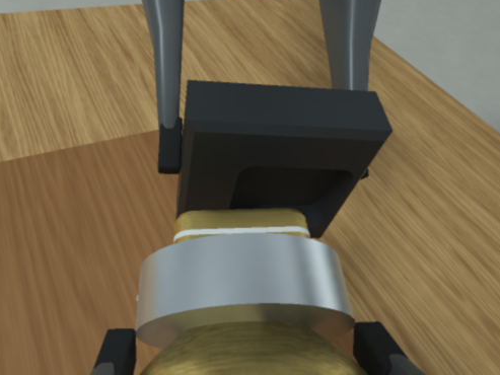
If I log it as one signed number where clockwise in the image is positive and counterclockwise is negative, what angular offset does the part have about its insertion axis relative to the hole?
-6°

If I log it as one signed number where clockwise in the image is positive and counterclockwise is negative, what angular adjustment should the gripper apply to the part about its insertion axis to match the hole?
6°

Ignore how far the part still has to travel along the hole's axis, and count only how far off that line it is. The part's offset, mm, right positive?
-14.8 mm

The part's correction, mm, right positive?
14.8 mm

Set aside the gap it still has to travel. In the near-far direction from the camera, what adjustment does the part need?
Move it farther from the camera.

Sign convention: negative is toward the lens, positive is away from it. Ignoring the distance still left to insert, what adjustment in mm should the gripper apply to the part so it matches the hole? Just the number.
5.7

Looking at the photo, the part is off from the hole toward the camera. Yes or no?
Yes
